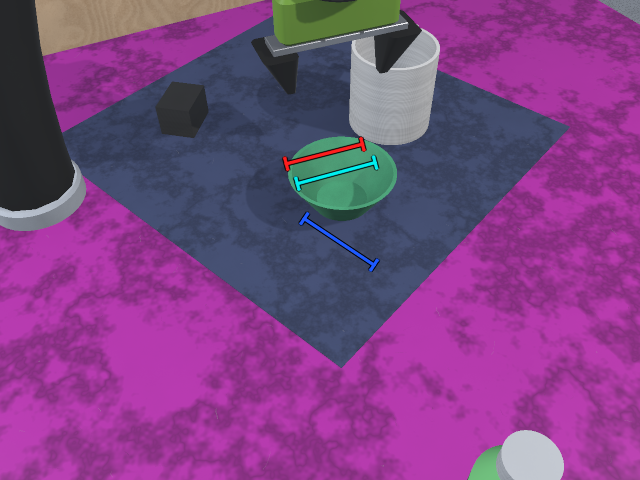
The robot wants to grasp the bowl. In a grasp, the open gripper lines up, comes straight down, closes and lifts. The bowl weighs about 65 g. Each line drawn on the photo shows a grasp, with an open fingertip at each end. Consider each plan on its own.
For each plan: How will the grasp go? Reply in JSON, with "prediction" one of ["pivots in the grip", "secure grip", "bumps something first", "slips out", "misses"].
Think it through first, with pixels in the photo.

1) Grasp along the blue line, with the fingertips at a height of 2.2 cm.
Open fingertips: (304, 218) and (373, 265)
Way in: a finger hits the bowl at (307, 200).
Answer: {"prediction": "bumps something first"}

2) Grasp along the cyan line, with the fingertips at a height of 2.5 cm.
Open fingertips: (297, 183) and (375, 162)
Way in: a finger hits the bowl at (290, 172).
Answer: {"prediction": "bumps something first"}
